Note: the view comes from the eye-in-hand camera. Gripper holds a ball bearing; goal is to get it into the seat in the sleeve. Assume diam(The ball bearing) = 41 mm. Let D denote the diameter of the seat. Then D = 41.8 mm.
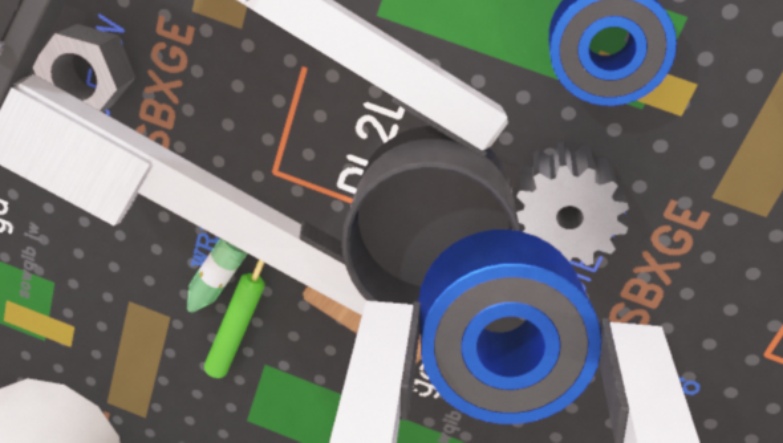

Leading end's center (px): (500, 304)
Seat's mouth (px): (430, 248)
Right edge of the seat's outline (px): (514, 246)
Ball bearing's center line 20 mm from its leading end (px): (510, 346)
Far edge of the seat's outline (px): (434, 322)
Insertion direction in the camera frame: [0.12, -0.27, 0.96]
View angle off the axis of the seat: 23.6 degrees
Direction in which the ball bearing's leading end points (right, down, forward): [0.06, -0.27, 0.96]
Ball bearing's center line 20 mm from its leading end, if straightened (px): (505, 346)

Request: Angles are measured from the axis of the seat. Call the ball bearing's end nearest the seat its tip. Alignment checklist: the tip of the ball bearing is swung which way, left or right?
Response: left

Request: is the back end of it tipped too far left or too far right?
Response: right

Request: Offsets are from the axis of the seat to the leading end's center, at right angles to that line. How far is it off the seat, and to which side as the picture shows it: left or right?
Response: 17 mm to the right

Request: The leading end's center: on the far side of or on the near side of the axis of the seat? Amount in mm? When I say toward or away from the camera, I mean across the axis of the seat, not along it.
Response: Far side, 15 mm
